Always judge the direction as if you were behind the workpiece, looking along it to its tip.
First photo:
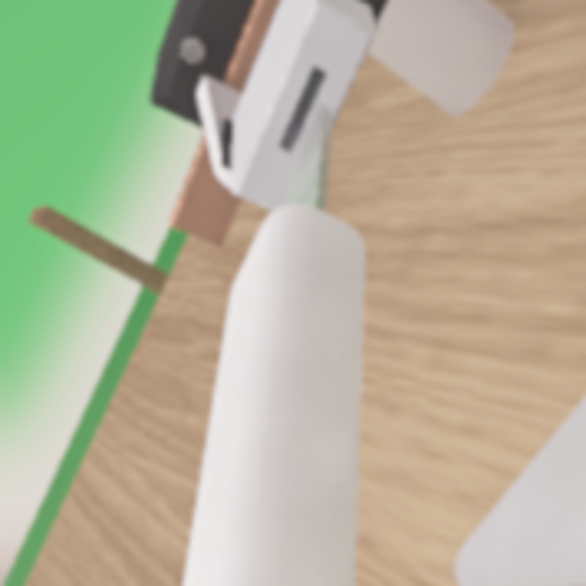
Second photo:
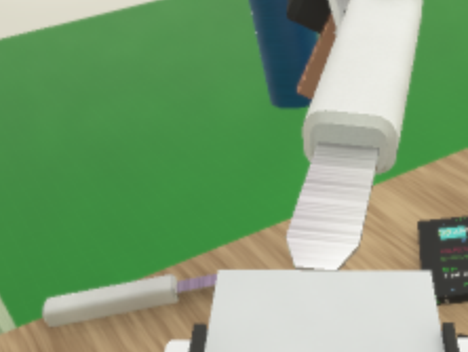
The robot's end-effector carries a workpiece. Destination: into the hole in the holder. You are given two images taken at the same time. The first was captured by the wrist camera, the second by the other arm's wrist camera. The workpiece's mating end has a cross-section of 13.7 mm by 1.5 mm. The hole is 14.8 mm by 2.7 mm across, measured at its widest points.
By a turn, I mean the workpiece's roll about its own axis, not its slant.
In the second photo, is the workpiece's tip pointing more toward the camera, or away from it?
toward

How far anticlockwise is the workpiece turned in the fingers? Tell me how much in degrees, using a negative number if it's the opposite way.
-24
